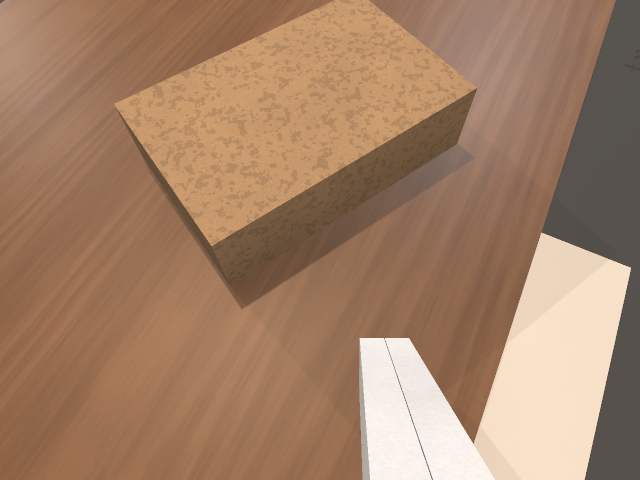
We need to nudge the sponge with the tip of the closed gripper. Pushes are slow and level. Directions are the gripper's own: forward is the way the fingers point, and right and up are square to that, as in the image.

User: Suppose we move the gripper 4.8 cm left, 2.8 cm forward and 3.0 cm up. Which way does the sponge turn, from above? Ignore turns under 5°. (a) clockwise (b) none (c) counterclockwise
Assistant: a
